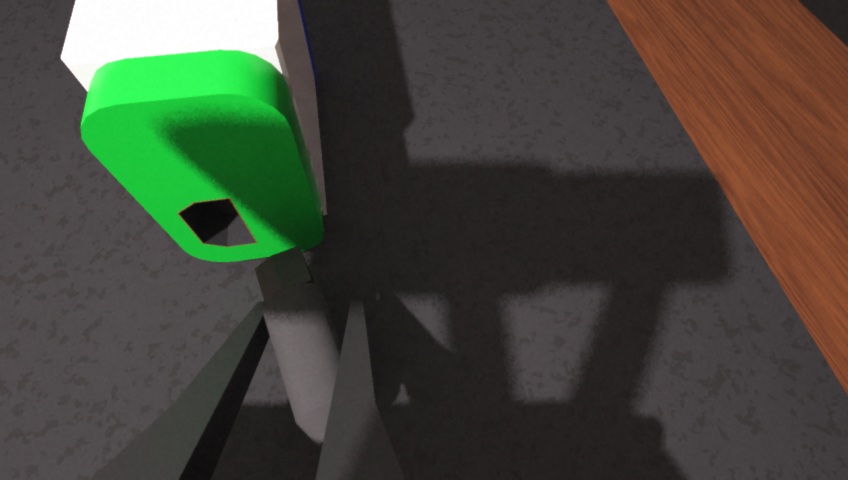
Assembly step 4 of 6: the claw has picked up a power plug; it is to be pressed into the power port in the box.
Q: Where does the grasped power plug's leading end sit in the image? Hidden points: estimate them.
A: (284, 272)
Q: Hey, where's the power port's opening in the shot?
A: (217, 225)
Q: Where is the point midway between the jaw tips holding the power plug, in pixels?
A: (312, 311)
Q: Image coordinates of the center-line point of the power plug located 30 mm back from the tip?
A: (318, 371)
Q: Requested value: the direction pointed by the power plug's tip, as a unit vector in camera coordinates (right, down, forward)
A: [-0.40, -0.81, 0.43]
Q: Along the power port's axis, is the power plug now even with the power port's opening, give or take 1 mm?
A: No
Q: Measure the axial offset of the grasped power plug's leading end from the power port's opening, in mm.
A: 11.1 mm
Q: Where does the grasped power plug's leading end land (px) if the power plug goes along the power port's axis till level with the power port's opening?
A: (283, 237)
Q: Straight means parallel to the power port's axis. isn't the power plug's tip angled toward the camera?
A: no
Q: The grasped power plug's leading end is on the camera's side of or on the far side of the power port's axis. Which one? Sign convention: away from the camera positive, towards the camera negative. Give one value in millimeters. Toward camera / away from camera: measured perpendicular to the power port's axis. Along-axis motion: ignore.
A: 6.4
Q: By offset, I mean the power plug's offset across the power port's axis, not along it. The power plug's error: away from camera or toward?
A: Away from the camera.
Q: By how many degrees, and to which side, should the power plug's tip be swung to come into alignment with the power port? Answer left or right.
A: 14 degrees, right
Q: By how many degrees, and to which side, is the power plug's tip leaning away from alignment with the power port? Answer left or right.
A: 14 degrees, left
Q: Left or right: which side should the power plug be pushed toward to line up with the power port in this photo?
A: left
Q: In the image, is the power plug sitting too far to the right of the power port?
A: Yes
